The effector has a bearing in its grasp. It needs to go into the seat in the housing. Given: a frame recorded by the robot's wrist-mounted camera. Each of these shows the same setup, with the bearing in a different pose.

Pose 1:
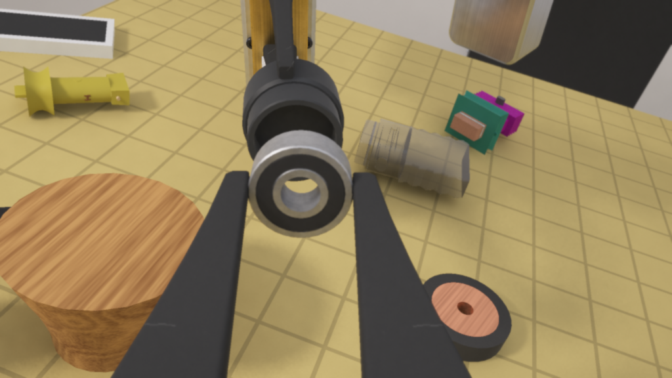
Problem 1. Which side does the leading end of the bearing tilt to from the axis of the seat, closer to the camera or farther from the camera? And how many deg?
Farther, 7°
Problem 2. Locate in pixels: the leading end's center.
(301, 176)

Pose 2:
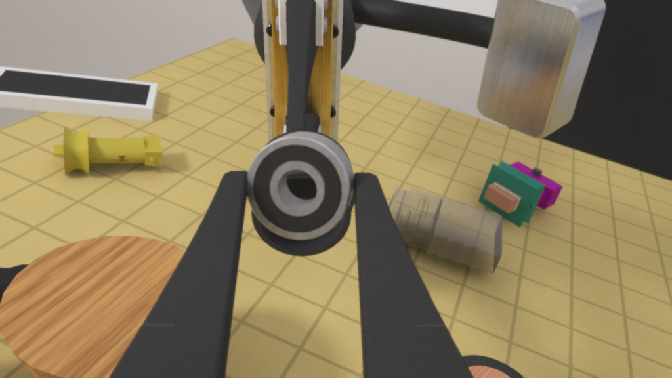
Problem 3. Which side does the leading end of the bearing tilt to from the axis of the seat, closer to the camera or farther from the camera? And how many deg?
Farther, 15°
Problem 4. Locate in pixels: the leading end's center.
(305, 181)

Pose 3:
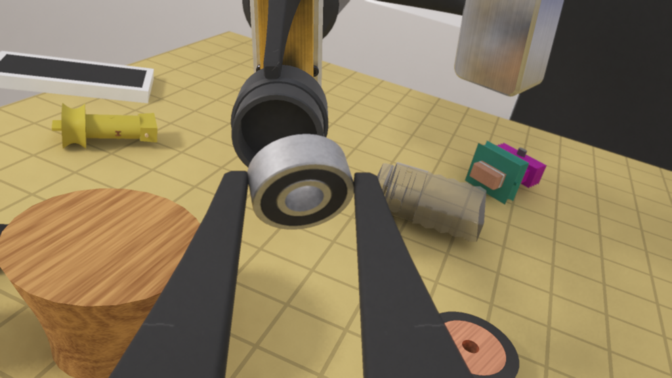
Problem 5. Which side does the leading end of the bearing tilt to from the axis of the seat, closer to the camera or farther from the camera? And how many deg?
Closer, 21°
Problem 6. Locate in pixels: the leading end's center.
(297, 170)

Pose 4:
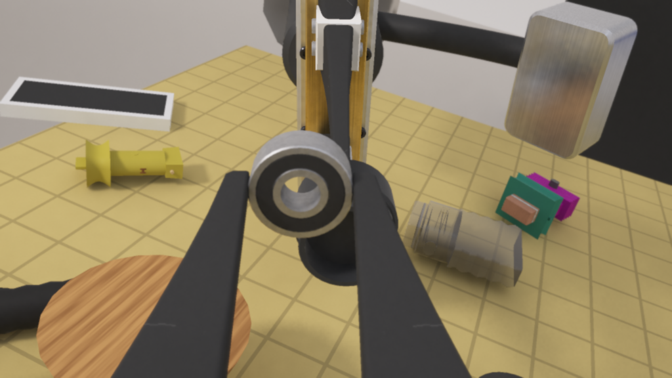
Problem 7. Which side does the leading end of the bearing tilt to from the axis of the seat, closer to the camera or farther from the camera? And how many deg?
0°
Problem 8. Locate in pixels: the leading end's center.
(301, 176)
